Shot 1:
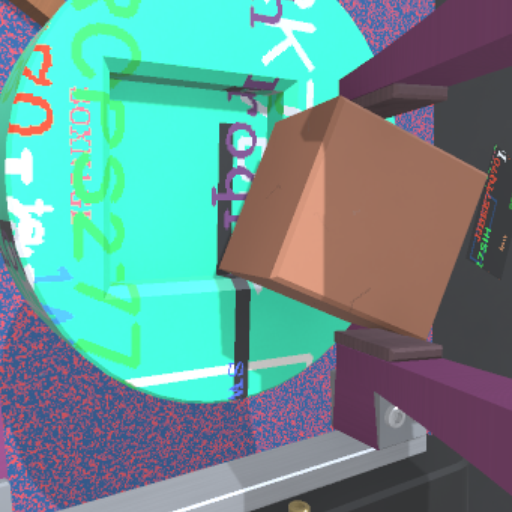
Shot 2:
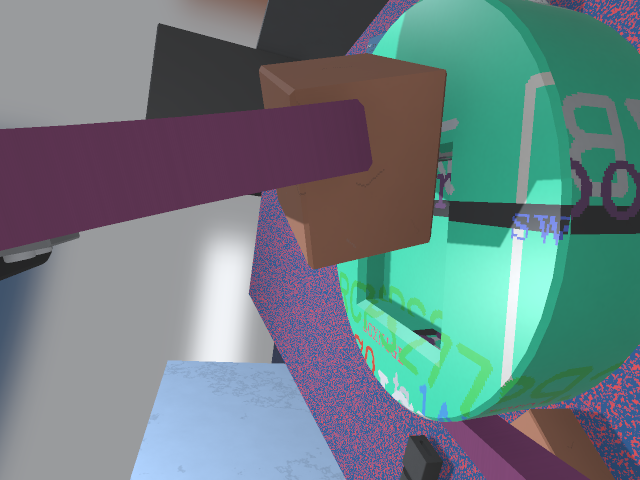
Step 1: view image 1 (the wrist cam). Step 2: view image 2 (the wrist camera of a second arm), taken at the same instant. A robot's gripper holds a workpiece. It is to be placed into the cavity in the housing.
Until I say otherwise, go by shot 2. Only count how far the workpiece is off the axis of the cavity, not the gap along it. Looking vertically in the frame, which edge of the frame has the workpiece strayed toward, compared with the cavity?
The top edge

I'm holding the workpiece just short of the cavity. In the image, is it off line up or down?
up

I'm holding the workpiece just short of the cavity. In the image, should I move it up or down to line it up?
down

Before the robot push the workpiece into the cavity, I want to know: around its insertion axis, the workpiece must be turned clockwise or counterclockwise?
Counterclockwise

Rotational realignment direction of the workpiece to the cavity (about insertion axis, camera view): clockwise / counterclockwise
counterclockwise

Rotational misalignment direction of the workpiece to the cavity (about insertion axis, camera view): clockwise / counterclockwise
clockwise

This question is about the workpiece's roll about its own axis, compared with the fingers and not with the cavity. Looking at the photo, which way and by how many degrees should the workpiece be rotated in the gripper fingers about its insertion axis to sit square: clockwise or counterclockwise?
counterclockwise, 23°

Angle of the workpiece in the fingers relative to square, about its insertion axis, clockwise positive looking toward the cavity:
+23°

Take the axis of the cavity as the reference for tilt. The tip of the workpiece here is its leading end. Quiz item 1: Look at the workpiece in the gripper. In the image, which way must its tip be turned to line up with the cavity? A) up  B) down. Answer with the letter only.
B

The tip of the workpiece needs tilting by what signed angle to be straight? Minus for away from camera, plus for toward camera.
-3°

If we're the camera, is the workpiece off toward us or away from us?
toward us
